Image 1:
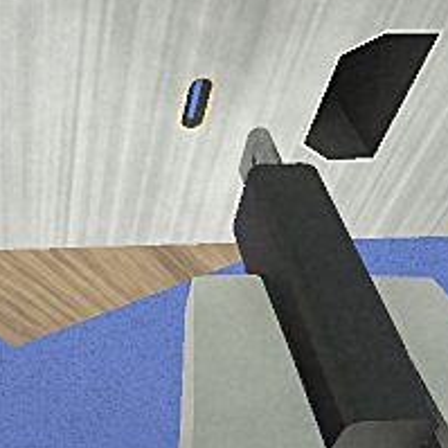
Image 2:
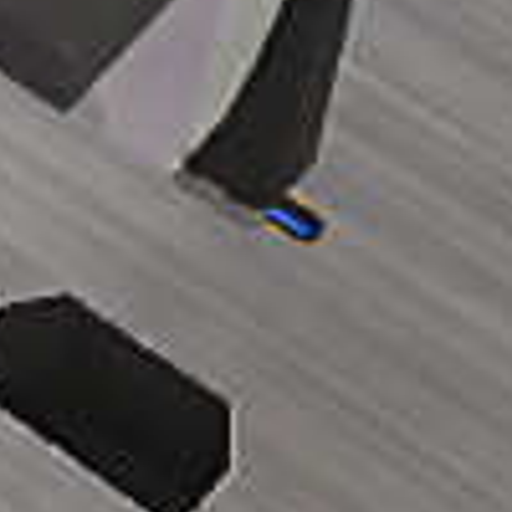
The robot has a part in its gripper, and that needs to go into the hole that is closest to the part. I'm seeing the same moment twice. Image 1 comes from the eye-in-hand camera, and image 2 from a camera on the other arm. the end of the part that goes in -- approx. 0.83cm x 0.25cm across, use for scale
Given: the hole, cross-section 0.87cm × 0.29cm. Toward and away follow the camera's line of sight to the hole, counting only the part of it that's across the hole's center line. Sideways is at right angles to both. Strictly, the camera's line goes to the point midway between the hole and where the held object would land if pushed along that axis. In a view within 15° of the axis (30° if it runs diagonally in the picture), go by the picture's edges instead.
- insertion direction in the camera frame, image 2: [0.01, 0.52, 0.85]
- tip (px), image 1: (252, 150)
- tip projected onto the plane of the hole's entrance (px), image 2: (211, 242)
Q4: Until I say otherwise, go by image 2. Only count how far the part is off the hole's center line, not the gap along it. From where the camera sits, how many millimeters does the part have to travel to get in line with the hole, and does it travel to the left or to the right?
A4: 4.4 mm, to the right
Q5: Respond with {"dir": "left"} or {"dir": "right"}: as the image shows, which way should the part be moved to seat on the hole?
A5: {"dir": "right"}
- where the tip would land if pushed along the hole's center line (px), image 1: (237, 113)
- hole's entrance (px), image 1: (196, 103)
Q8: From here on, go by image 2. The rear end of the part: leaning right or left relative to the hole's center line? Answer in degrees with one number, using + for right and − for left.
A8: 2
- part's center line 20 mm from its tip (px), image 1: (315, 307)
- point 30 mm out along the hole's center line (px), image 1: (283, 342)
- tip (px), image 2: (217, 198)
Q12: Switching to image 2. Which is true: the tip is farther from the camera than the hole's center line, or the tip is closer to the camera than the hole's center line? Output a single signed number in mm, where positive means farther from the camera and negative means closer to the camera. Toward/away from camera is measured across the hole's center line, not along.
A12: -4.1
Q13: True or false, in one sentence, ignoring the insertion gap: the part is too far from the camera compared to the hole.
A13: False, it is not too far from the camera.
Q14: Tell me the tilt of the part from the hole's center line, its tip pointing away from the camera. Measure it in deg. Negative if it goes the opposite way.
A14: -1
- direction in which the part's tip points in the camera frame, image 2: [-0.03, 0.54, 0.84]
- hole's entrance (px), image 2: (275, 206)
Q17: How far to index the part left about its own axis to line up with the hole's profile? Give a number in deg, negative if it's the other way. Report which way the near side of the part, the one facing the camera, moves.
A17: 2
